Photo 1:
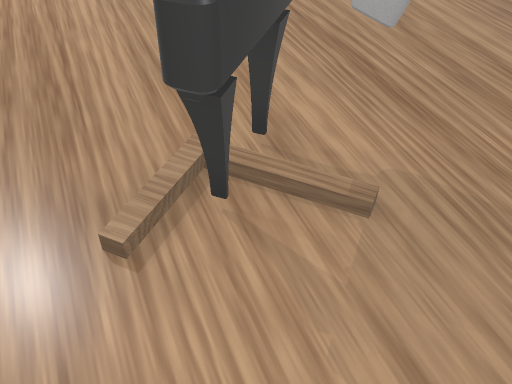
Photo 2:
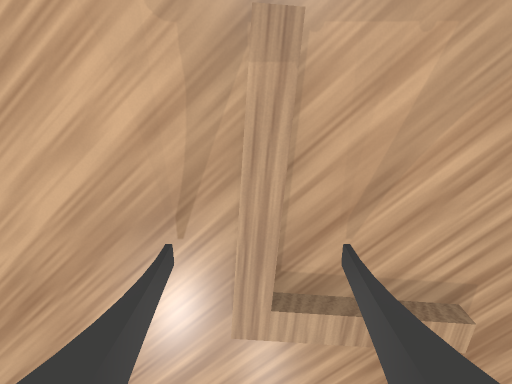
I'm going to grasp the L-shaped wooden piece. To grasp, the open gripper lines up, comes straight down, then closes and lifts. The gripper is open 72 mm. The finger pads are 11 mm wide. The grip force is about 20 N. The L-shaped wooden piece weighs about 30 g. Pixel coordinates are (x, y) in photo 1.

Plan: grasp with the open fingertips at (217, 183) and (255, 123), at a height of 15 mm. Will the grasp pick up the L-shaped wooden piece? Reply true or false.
false
